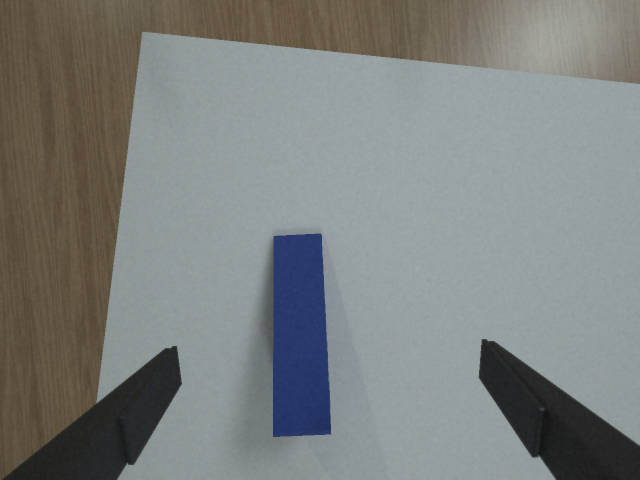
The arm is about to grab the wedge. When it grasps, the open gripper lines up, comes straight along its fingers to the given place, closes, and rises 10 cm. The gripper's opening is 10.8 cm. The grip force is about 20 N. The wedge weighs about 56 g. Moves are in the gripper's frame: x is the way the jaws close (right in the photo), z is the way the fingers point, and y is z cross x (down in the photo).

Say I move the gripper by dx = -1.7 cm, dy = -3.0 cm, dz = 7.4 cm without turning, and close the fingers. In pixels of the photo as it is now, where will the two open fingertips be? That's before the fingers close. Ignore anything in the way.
(192, 237) and (396, 232)

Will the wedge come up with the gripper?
No
